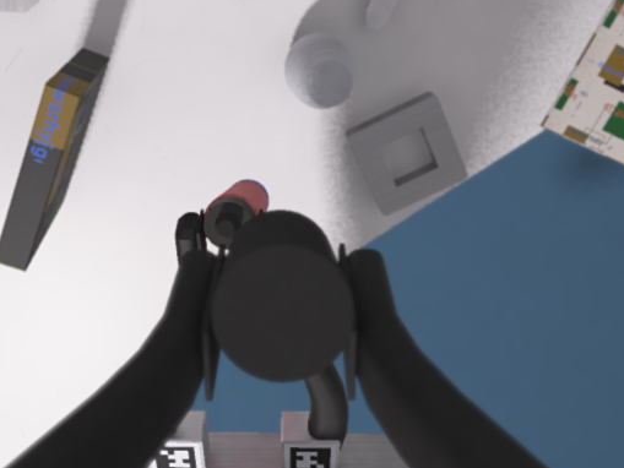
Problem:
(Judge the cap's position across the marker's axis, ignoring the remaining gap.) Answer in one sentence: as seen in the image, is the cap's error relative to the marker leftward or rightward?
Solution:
Its error is rightward.
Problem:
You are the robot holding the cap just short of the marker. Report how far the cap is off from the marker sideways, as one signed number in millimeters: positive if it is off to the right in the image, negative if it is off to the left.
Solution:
+13.0 mm
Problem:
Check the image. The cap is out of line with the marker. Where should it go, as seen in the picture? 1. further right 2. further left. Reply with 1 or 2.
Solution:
2
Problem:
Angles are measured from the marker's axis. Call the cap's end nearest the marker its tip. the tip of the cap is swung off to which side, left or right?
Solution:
left
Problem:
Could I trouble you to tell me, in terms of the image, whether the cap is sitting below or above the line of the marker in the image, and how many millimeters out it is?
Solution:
Above, 1.2 mm
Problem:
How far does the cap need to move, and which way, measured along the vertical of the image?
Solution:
1.2 mm toward the bottom
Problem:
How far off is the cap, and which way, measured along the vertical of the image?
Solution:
1.2 mm toward the top
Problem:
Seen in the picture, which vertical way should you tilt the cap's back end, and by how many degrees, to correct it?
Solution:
Up, 2°
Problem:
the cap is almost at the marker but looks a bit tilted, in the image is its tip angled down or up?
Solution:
its tip is angled up.
